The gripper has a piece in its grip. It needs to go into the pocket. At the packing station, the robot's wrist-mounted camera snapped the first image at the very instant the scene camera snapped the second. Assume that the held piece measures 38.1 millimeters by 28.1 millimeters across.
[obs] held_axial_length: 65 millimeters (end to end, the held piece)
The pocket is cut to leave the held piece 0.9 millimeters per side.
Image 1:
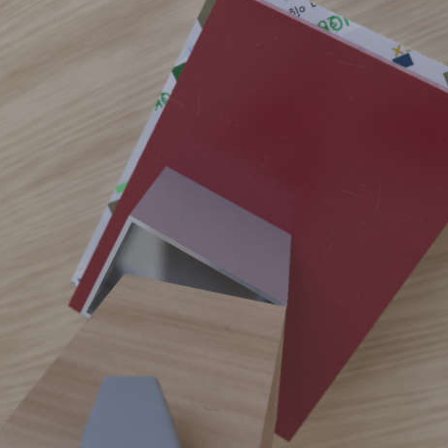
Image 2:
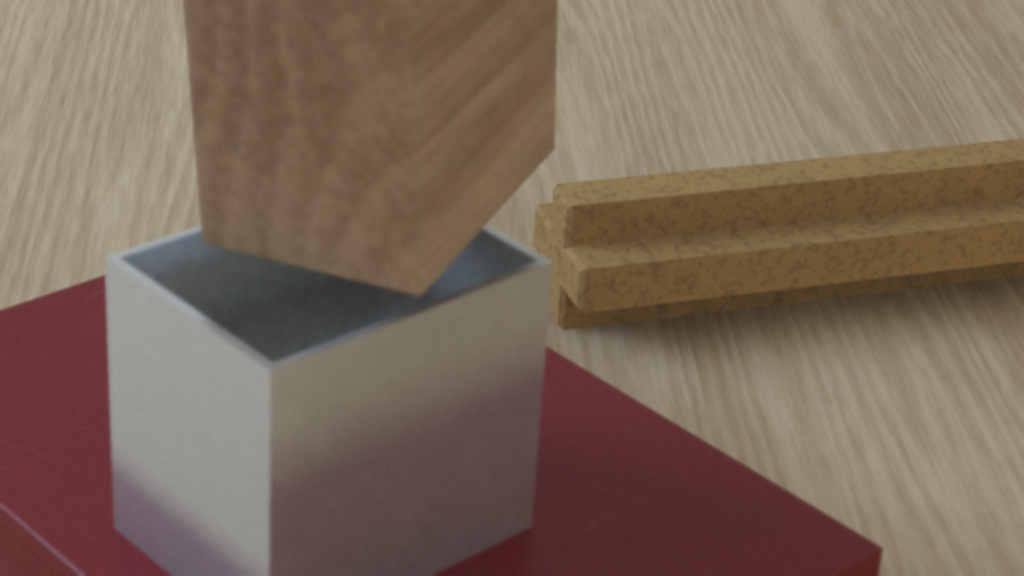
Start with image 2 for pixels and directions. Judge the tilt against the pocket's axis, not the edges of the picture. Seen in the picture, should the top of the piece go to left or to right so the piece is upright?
right
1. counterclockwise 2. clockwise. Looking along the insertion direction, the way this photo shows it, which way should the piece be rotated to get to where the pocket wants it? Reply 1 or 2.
2
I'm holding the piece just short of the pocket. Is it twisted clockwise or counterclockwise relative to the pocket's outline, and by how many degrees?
Counterclockwise, 23.6 degrees.
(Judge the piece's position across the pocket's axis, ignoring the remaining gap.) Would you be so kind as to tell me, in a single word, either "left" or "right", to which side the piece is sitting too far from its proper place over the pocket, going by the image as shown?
right
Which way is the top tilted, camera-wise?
Toward the camera.
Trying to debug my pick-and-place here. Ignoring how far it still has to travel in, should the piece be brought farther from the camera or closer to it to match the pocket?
Closer
